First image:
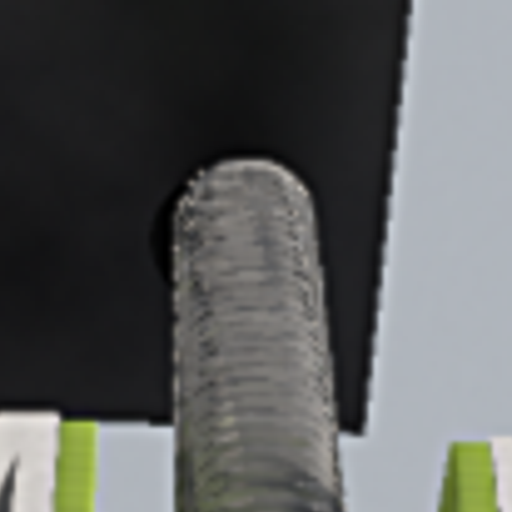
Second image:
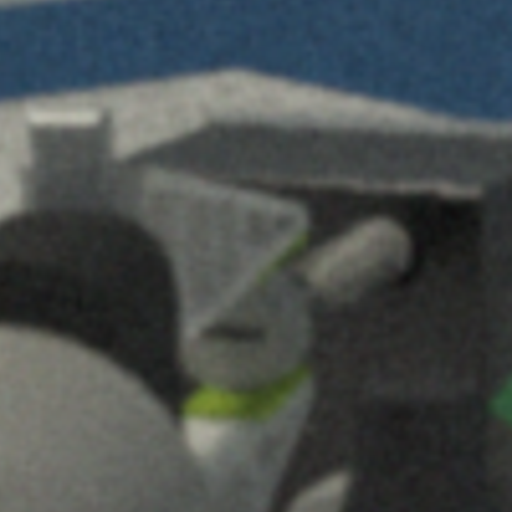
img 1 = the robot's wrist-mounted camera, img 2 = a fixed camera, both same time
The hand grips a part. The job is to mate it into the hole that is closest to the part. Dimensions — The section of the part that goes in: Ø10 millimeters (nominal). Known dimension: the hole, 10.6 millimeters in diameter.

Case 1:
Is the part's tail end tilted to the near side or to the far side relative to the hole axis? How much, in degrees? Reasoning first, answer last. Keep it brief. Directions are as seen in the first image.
Tip at [244, 218]
30 mm back along its center line: [256, 445]
If it were straight, that would be at [257, 421]
The difference has a component of 24.8 px to the far side
At about 14.69 px/mm, that's 24.8 / 14.69 = 1.7 mm
Its tail end leans asin(1.7 / 30) = 3° that way, so its tip points to the near side
So: far side, 3°
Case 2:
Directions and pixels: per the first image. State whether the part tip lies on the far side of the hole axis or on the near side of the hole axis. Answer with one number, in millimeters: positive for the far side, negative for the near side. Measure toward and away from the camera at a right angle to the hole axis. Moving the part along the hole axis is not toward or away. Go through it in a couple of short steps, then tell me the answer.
The first image: tip at [244, 218], hole at [222, 239]
The second image: tip at [383, 248], hole at [394, 257]
Let g be the gap along the axis, d the offset away from the first image's camera, and s the offset to the right in the first image
s ≈ 1.7 mm
In the first image it looks -1.4 mm out along the axis: 0.41 g + 0.91 d - 0.01 s = -1.4
In the second image it looks 1.1 mm out along the axis: 0.47 g - 0.83 d - 0.3 s = 1.1
Solving: g = 0.4 mm, d = -1.7 mm
So: -1.7
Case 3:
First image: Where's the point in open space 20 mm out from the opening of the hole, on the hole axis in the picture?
[228, 367]
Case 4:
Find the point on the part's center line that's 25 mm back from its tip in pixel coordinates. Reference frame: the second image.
[322, 281]
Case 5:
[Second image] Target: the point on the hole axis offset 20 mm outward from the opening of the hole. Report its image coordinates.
[340, 283]
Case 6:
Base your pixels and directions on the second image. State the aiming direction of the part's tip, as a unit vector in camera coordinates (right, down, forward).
[0.43, -0.29, 0.85]
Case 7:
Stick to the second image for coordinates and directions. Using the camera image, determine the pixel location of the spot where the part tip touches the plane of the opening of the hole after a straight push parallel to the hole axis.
[384, 247]
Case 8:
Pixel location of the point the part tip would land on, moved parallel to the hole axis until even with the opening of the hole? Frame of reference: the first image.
[244, 216]
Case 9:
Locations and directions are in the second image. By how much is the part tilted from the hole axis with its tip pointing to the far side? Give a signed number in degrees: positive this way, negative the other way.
3
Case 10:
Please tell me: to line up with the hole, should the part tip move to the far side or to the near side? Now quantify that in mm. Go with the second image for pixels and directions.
near side, 1.0 mm
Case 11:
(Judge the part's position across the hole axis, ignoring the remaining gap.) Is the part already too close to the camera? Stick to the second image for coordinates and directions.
No
